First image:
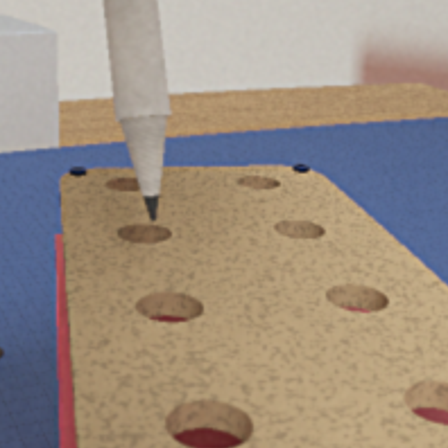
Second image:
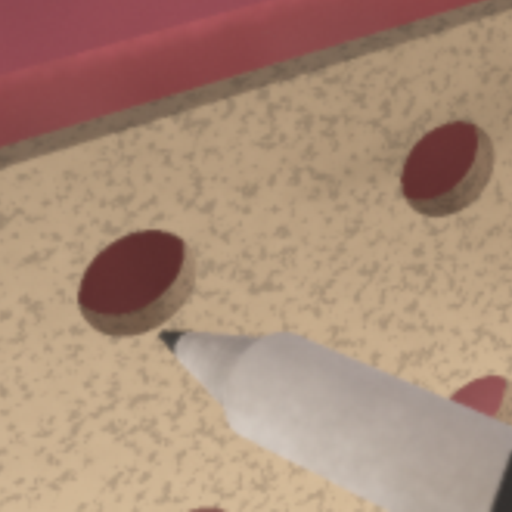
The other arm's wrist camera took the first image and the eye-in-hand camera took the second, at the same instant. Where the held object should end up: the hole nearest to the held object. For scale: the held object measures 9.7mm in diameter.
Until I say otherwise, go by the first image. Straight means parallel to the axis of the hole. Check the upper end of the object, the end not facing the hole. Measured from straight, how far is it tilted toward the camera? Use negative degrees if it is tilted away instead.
-18°

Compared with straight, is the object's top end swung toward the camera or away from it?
The top end is swung away from the camera.

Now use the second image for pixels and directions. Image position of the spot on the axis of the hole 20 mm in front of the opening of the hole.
(186, 373)

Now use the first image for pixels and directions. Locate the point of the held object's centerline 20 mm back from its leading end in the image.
(142, 107)

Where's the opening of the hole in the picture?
(169, 306)

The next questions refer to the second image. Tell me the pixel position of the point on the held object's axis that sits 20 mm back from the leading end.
(281, 390)

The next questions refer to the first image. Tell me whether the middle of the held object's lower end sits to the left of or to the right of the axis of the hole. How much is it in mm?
3.5 mm left

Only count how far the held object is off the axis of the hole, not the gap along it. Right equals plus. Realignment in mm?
3.5 mm

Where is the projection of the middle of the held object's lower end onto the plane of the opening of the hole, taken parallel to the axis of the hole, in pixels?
(150, 310)

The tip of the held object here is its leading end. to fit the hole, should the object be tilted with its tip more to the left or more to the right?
left

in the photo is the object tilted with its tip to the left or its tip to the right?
right

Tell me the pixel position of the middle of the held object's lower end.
(153, 221)

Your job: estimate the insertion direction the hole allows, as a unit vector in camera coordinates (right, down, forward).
[0.00, 0.94, 0.33]

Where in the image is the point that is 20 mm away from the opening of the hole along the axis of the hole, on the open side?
(174, 205)

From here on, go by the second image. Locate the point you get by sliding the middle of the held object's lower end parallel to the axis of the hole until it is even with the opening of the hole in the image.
(122, 258)

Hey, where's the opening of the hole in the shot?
(138, 283)

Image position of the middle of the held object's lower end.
(162, 334)

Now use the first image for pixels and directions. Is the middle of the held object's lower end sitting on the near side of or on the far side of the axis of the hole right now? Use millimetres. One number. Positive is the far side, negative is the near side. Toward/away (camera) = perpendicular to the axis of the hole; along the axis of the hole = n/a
-1.7
